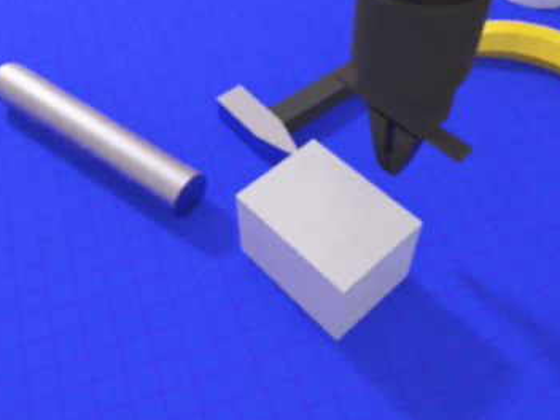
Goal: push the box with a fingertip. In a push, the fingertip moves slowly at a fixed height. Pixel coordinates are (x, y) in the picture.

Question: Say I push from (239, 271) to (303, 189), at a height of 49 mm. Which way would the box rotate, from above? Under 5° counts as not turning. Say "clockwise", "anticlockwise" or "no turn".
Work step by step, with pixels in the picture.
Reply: In the picture, it goes mostly up.
The center of mass is at (324, 236). Projected to the push's height, it's at (325, 223).
The push's line passes left of the center of mass.
Pushing up, left of the center of mass, turns it clockwise.
Answer: clockwise
